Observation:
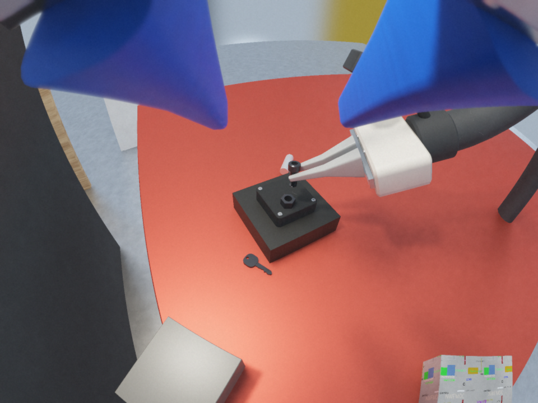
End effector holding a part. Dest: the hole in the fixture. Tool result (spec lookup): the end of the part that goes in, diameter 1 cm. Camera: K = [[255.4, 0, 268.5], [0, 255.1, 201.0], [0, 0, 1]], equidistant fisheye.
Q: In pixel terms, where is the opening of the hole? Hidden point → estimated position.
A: (288, 198)
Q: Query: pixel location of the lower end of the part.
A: (292, 185)
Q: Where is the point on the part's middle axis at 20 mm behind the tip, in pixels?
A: (294, 171)
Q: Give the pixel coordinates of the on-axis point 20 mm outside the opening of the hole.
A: (289, 187)
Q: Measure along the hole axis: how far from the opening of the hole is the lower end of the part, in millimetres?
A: 20.9 mm
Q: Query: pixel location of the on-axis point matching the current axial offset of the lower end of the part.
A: (289, 186)
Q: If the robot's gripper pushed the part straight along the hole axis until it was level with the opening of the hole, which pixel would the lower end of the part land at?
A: (291, 196)
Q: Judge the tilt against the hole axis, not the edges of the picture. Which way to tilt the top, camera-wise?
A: Toward the camera.
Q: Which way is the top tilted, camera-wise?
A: Away from the camera.
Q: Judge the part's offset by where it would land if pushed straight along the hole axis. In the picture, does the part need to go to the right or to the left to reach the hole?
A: It needs to go to the left.
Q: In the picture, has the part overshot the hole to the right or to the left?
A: It has overshot to the right.
